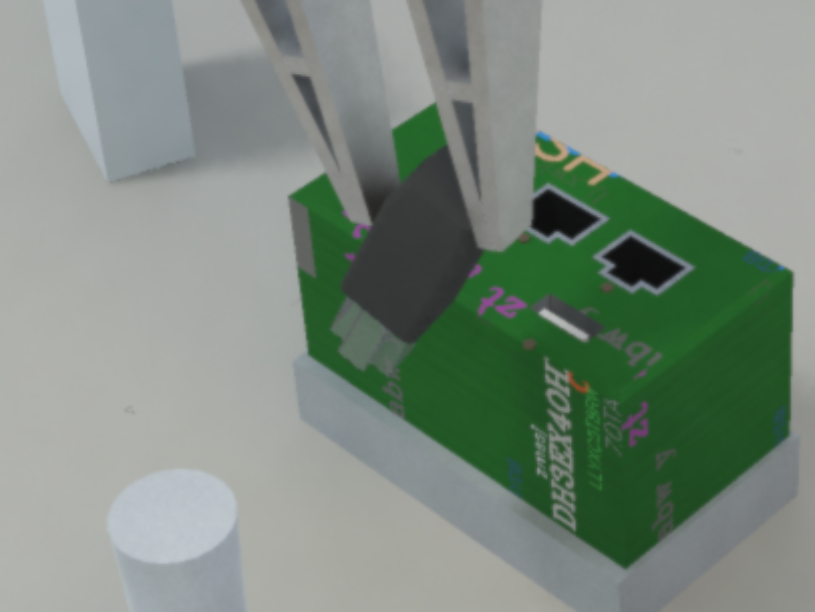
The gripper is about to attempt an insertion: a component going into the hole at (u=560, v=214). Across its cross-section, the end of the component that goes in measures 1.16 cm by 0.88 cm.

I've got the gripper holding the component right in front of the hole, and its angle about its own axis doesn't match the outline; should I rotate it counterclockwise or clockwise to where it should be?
Rotate it 11° clockwise.
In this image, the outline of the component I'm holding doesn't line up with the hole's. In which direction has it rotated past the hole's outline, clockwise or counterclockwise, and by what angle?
Counterclockwise, 11°.
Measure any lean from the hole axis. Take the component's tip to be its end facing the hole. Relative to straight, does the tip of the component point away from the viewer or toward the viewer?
away
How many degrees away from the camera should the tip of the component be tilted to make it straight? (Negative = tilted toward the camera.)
-19°
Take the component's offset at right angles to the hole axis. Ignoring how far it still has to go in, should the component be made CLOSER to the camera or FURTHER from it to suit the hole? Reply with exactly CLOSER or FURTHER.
FURTHER
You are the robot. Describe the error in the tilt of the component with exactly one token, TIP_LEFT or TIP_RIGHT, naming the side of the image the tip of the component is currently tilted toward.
TIP_LEFT
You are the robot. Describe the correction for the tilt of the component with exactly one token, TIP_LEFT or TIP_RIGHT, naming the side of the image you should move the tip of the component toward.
TIP_RIGHT
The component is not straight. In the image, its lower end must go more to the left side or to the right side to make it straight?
right
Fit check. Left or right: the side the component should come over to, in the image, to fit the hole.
Right
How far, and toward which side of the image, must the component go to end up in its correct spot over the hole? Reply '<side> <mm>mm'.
right 31.8mm
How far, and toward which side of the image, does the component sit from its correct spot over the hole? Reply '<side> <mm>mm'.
left 31.8mm
